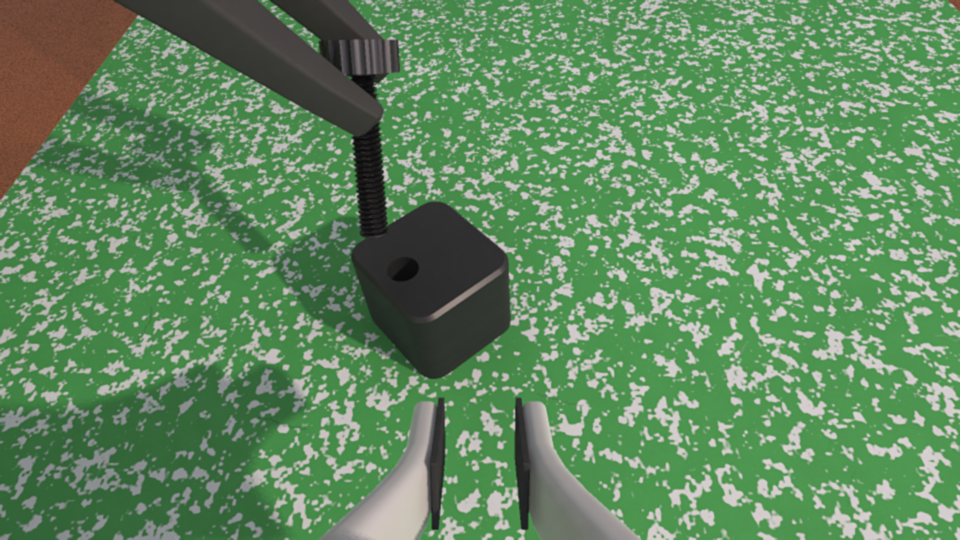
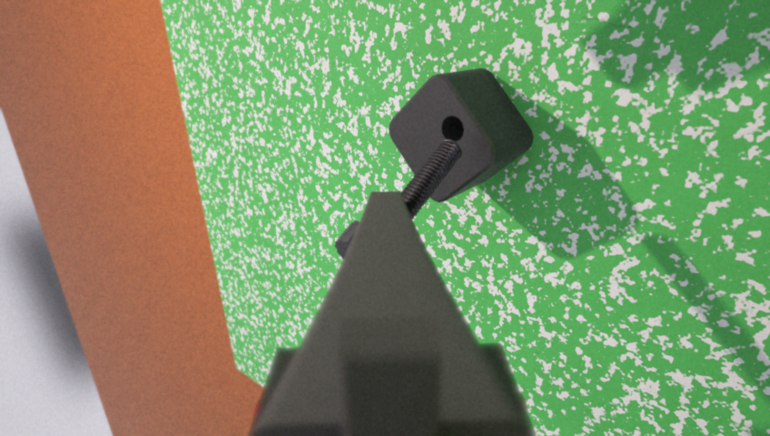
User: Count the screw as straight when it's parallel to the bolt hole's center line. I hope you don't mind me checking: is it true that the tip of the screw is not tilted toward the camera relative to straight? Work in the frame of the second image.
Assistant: No

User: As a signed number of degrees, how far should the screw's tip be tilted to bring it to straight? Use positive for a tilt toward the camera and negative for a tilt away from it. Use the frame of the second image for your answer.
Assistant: -13°

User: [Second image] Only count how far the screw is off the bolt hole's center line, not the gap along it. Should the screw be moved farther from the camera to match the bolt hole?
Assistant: Yes

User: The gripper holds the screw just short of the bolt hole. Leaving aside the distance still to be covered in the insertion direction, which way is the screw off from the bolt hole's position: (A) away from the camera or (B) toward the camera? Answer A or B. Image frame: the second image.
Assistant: B

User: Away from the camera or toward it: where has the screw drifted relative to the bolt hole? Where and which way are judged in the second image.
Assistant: Toward it

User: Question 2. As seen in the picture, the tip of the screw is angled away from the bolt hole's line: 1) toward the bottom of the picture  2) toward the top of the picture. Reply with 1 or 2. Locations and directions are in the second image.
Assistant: 2

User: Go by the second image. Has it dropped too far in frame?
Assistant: Yes

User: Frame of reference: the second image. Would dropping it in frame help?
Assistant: No
